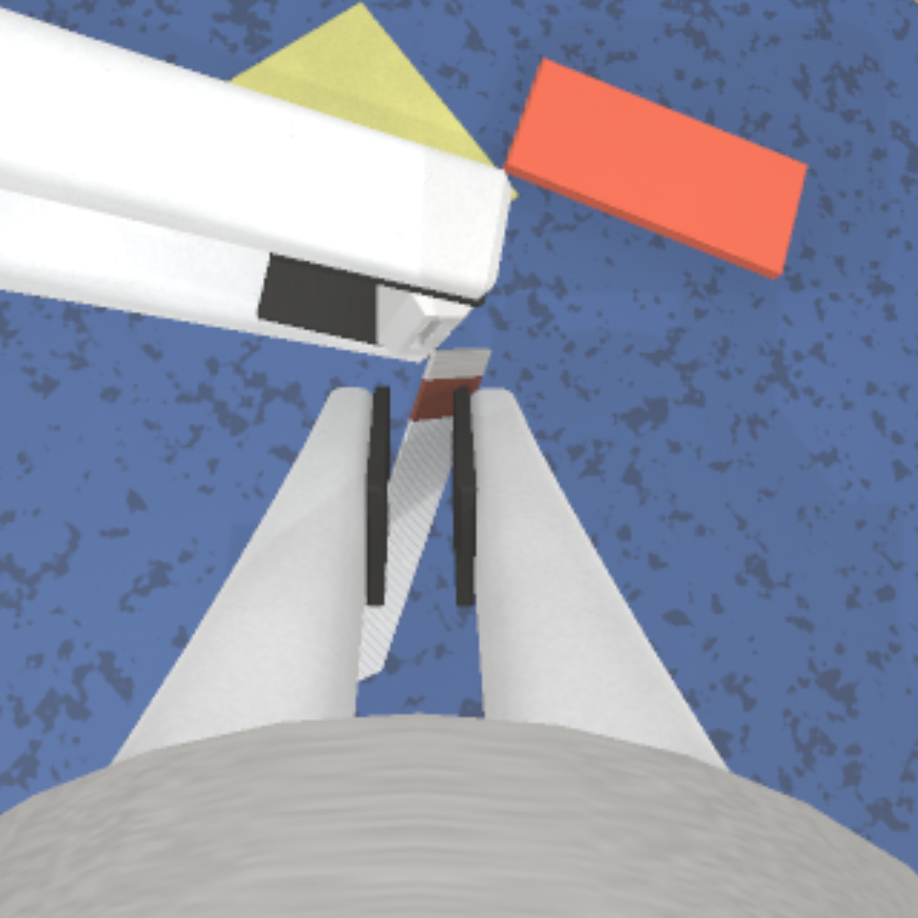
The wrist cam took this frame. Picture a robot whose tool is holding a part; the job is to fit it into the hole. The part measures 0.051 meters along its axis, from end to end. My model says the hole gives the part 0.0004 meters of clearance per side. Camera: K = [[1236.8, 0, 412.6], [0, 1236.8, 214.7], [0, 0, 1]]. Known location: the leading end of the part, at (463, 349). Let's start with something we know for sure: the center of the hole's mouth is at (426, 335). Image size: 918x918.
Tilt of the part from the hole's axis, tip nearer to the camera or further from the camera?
Nearer
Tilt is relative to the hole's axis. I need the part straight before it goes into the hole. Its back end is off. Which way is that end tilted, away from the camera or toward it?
Away from the camera.
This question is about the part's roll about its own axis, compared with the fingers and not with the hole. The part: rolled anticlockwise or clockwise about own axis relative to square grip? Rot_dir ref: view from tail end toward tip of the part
Anticlockwise
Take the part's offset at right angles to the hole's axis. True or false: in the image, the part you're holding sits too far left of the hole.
False
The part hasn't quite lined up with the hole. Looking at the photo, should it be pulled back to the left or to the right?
It should be pulled back to the left.
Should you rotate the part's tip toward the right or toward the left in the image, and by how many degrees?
Toward the left, 18°
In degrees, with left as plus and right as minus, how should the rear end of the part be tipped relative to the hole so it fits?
-18°
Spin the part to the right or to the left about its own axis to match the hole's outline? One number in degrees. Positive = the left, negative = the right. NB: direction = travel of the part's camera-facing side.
-36
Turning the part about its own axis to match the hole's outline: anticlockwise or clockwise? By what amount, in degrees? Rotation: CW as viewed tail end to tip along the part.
Clockwise, 36°
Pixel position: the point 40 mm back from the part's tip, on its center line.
(373, 614)
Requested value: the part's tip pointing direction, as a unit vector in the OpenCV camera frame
[0.31, -0.95, -0.08]
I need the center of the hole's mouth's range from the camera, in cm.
17.6 cm
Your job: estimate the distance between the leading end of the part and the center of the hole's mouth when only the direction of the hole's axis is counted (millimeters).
2 mm
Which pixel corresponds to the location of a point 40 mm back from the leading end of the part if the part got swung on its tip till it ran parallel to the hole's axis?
(464, 654)
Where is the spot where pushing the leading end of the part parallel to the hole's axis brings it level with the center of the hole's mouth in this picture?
(463, 332)
